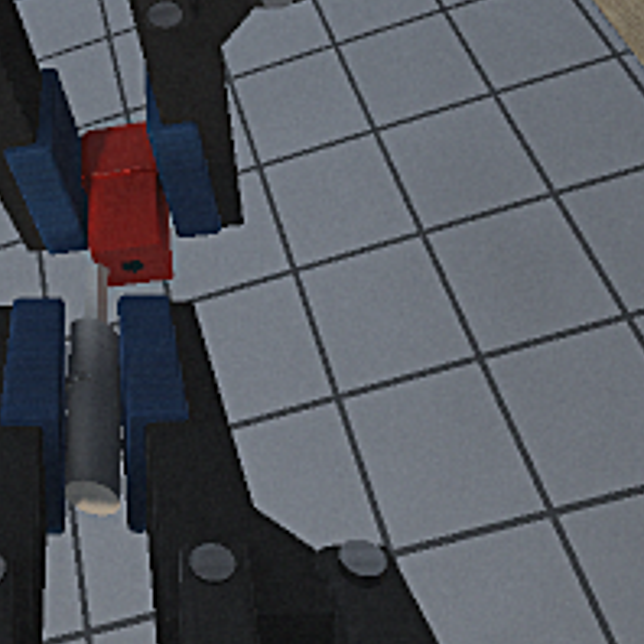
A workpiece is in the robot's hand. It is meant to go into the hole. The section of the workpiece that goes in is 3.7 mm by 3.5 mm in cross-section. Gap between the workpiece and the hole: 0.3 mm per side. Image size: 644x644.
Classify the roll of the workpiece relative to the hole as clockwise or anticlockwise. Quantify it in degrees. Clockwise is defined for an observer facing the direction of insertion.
Can't tell exactly from this view: somewhere between 3.0° anticlockwise and 72.0° anticlockwise. A closer look or another angle would help.
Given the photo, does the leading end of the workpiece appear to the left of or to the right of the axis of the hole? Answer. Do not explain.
left
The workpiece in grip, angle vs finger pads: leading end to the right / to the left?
right
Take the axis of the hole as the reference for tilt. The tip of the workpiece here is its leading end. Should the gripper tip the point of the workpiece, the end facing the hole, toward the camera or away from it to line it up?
Toward the camera
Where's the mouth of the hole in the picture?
[132, 266]
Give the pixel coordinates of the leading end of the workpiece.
[96, 269]
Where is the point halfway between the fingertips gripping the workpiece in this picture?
[92, 348]
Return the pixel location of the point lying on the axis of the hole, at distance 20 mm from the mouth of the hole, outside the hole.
[137, 384]
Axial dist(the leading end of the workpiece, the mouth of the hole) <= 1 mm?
yes
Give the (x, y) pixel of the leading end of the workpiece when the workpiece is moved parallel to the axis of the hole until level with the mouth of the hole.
[96, 266]
